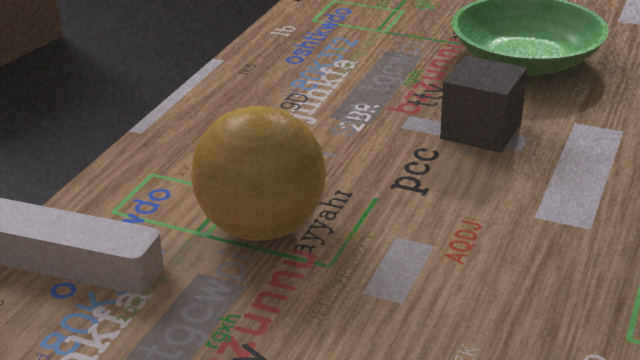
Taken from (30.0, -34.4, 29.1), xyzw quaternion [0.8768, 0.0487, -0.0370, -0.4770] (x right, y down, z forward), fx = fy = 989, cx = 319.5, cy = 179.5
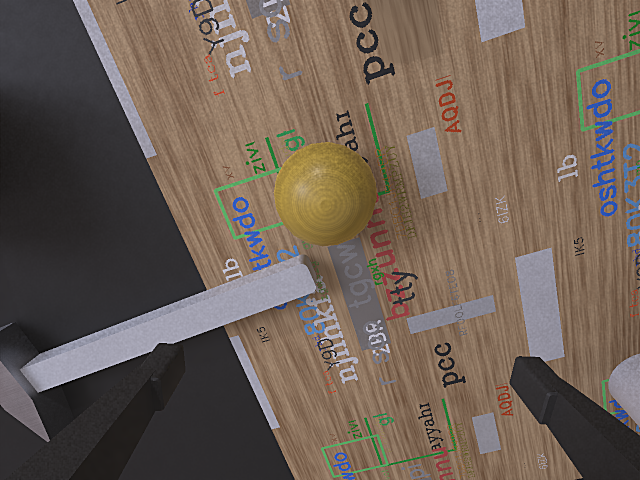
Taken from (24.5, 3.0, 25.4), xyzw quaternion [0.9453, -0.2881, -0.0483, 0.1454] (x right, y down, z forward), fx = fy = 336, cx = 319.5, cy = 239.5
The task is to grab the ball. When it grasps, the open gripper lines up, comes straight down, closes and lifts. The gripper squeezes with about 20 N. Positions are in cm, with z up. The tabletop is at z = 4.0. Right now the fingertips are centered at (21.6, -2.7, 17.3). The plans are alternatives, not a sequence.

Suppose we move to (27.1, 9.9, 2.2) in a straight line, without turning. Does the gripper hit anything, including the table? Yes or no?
Yes

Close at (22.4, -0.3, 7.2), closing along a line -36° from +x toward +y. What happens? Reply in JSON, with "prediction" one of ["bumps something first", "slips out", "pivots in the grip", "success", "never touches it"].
{"prediction": "success"}

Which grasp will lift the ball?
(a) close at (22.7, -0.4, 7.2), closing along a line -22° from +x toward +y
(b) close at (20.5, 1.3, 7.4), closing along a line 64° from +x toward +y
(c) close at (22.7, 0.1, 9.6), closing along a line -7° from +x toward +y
(a)

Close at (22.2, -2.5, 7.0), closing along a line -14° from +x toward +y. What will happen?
A finger catches its edge, and pushes it aside.

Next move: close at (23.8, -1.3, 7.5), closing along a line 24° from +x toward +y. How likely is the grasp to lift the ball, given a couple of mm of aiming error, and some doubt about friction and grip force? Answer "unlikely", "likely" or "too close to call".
too close to call

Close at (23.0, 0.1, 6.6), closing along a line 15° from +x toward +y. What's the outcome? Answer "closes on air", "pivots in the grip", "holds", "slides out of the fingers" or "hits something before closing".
holds

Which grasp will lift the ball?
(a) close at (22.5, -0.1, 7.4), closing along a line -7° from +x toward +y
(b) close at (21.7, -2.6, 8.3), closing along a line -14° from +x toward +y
(a)
